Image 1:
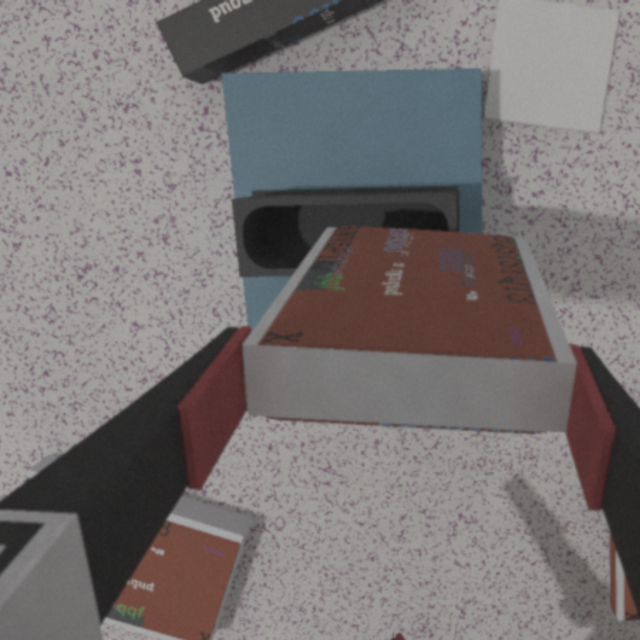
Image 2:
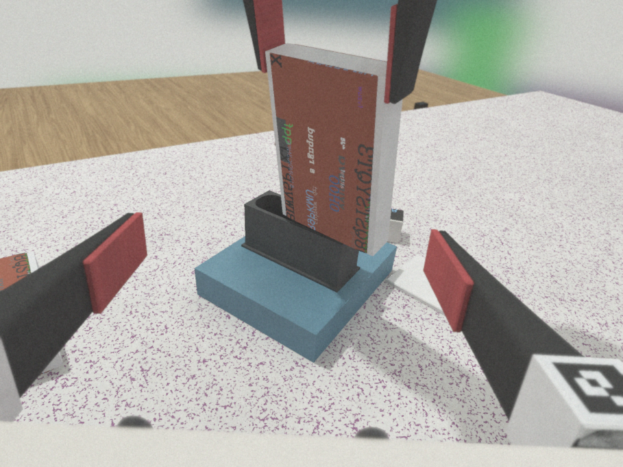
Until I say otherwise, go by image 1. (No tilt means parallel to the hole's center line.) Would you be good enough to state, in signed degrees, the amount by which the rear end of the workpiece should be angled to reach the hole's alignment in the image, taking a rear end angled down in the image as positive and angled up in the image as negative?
-9°
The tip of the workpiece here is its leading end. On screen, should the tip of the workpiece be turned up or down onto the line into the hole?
down
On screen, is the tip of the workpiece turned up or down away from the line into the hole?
up
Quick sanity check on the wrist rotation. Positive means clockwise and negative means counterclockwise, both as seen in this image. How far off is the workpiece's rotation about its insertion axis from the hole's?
5°
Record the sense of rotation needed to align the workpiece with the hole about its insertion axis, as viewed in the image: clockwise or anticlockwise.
anticlockwise
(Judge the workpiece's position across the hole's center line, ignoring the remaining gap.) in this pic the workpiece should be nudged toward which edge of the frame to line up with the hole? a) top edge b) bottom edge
a
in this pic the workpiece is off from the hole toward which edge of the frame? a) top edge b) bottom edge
b
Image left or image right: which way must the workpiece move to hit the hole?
Image left
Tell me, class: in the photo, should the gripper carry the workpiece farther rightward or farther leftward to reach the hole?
It should carry it farther leftward.
